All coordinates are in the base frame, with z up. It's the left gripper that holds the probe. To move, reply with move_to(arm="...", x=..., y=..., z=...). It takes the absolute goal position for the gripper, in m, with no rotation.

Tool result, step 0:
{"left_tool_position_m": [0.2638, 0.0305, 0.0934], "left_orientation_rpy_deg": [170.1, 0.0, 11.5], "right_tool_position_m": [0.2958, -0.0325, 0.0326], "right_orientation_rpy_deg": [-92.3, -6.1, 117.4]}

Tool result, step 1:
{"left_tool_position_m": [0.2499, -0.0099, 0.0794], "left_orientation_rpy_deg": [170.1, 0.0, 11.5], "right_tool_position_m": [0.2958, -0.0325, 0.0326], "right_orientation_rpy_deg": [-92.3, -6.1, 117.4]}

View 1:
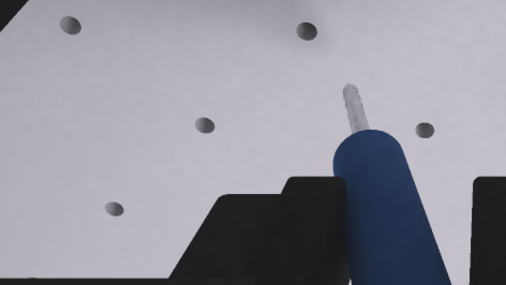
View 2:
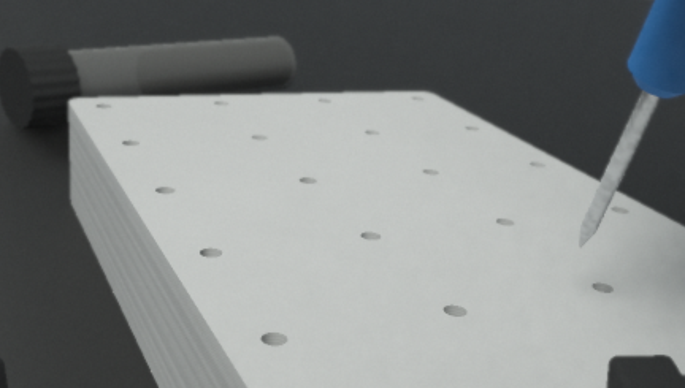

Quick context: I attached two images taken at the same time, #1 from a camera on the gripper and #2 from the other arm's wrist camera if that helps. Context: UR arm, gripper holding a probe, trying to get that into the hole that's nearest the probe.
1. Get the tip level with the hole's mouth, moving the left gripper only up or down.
move_to(arm="left", x=0.2499, y=-0.0099, z=0.0699)
